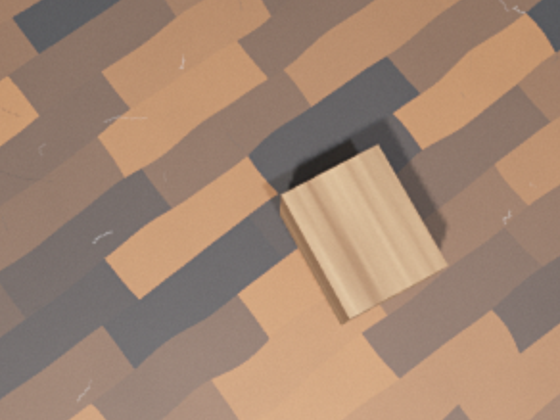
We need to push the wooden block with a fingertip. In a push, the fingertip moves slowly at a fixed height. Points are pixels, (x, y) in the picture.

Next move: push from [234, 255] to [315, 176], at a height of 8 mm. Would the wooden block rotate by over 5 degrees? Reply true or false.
true
